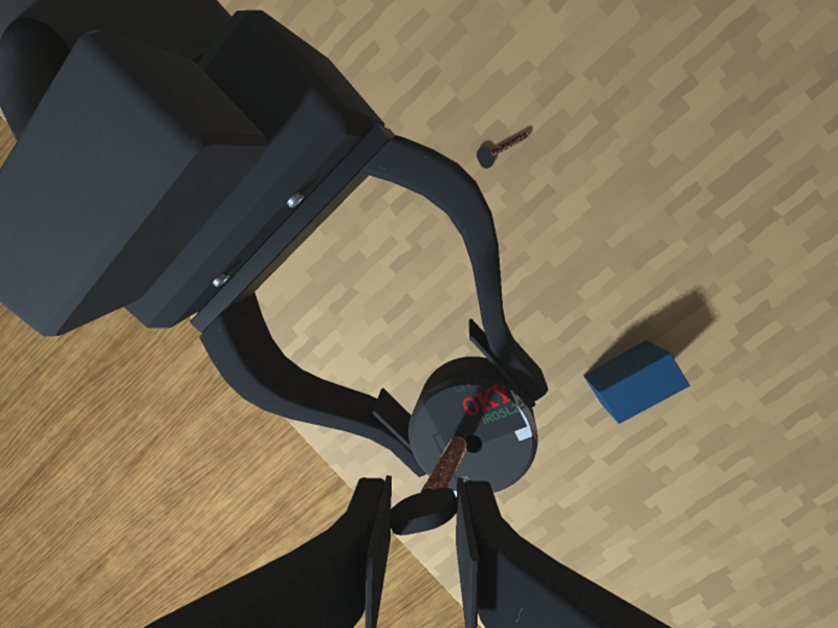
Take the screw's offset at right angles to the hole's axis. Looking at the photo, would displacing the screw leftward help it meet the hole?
No
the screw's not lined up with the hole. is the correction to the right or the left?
to the right
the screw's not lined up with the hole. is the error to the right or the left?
to the left
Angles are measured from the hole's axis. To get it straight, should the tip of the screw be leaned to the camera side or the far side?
Lean it 4° to the camera side.
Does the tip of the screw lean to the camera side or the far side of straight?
It leans to the far side, by 4°.
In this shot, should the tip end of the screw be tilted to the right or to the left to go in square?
It should be tilted to the left.
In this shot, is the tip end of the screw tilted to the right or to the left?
It's tilted to the right.
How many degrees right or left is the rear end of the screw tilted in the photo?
9° left.
